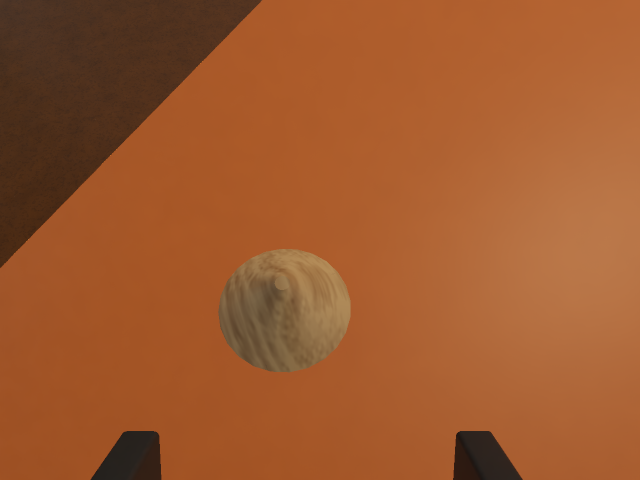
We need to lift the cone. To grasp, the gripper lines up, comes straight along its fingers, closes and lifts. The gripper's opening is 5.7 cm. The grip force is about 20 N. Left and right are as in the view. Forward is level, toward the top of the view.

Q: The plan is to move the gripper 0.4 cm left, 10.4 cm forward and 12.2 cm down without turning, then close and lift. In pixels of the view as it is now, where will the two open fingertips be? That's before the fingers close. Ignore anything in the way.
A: (249, 272) and (356, 272)

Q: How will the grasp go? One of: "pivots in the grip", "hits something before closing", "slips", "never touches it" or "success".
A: hits something before closing
